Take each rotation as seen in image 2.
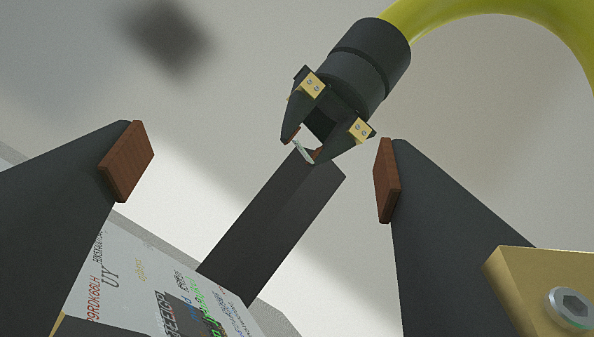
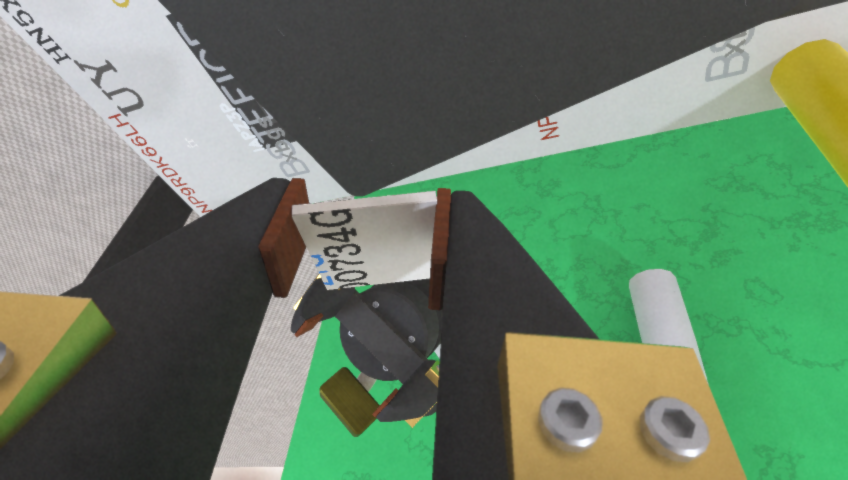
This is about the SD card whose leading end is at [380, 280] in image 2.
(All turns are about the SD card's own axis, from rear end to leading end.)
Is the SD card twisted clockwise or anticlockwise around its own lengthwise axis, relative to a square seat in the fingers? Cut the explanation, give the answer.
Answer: anticlockwise
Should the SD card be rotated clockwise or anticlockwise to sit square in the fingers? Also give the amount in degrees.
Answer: 12° clockwise
